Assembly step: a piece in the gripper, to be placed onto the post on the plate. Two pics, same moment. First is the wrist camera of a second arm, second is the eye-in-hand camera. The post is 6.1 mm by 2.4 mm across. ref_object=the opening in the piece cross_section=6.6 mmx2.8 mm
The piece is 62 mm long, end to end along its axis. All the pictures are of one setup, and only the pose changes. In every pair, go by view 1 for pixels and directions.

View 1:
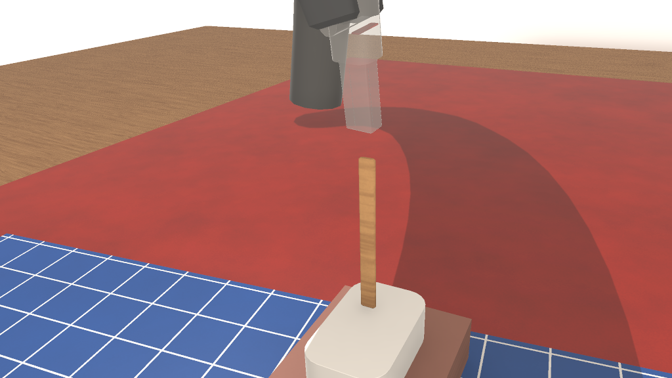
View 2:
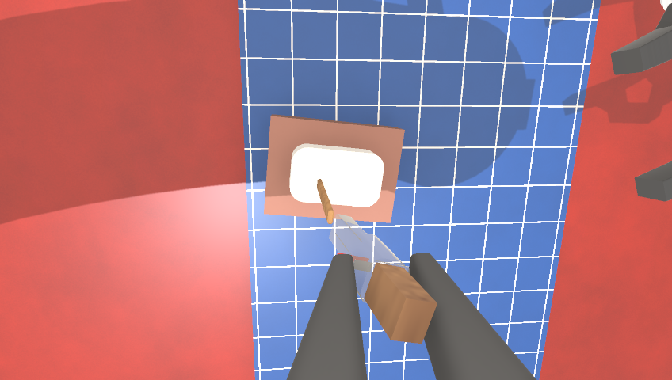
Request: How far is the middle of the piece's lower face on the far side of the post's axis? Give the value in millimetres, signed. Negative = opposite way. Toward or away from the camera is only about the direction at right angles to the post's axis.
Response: -2.1
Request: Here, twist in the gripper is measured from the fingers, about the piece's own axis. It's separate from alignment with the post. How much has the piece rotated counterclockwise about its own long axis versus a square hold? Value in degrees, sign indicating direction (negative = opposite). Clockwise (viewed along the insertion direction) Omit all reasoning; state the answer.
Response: -17
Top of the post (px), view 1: [367, 158]
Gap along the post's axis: 11.7 mm

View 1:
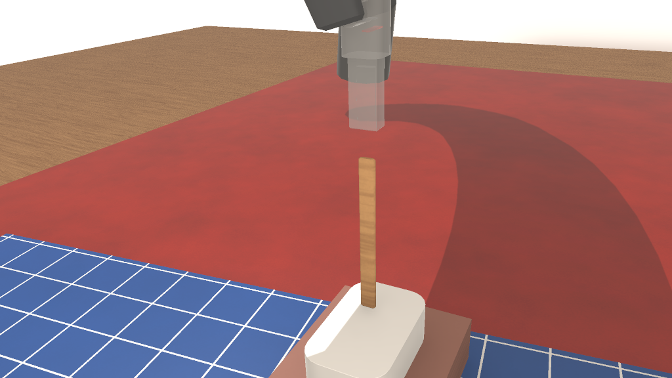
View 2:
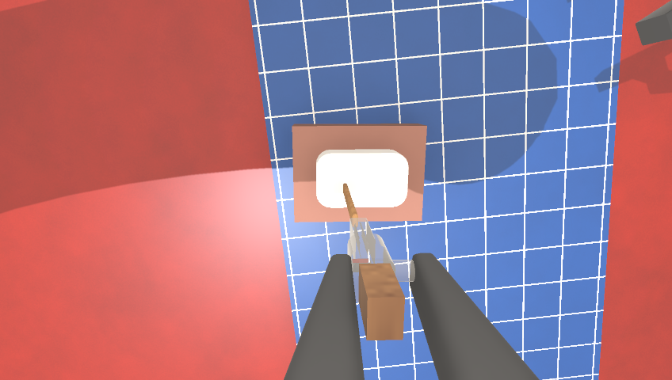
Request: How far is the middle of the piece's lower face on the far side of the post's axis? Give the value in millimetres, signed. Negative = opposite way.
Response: 0.0
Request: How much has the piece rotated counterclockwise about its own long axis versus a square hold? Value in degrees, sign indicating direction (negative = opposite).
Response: 0
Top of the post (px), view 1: [367, 158]
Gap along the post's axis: 11.0 mm
